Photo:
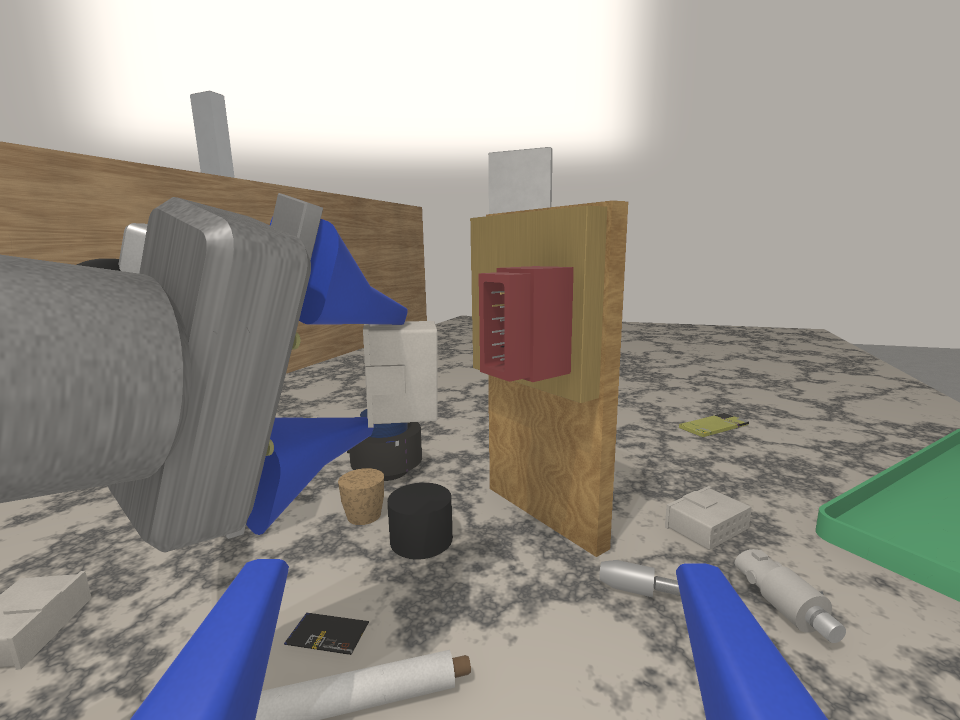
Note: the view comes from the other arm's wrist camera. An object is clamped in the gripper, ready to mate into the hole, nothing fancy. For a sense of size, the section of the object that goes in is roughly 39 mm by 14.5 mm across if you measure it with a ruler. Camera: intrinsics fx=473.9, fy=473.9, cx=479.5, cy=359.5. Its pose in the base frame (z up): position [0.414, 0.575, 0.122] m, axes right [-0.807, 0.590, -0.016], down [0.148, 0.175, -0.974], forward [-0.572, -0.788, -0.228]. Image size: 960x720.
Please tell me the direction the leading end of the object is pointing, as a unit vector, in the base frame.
[-0.90, 0.44, -0.03]
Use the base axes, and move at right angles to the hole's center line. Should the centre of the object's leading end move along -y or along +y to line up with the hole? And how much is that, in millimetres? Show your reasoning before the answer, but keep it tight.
Move toward the bottom of the picture ≈ -14.8 mm, along [0.00, 0.24, -0.97]
Move to the far side ≈ 1.4 mm, along [0.00, -0.97, -0.24]
y: -14.8 × 0.24 + 1.4 × -0.97 = -4.9 mm
Final answer: -y, 4.9 mm
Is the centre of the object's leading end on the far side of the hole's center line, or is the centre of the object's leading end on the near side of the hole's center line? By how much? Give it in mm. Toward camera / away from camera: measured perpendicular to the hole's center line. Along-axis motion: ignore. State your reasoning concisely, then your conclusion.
Leading end at [435, 371], hole at [493, 326]
Gap along the axis ≈ 34.0 mm
Pushed straight in, it lands at [500, 358]
Its miss has a component of 1.9 px to the near side
Scale that way ≈ 1.35 px/mm
Offset = 1.9 / 1.35 = 1.4 mm
Final answer: Near side, 1.4 mm
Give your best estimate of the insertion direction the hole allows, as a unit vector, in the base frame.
[-1.00, 0.00, 0.00]
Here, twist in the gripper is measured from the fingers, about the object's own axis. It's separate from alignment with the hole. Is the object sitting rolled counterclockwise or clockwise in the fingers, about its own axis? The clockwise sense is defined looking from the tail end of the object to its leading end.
Clockwise
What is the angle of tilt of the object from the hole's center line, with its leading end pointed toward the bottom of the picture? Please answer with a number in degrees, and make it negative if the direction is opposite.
8
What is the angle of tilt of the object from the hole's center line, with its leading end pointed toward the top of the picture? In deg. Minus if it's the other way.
-8
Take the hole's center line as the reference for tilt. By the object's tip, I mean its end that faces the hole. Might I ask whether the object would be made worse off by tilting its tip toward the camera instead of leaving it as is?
Yes
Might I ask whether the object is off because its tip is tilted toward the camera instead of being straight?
Yes
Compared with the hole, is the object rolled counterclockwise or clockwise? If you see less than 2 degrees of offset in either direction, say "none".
Clockwise
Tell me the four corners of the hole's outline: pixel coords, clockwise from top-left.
[483, 281], [504, 283], [504, 372], [484, 366]
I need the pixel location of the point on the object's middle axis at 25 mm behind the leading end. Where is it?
[373, 373]
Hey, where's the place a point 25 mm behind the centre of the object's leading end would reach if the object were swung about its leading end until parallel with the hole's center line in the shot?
[378, 381]
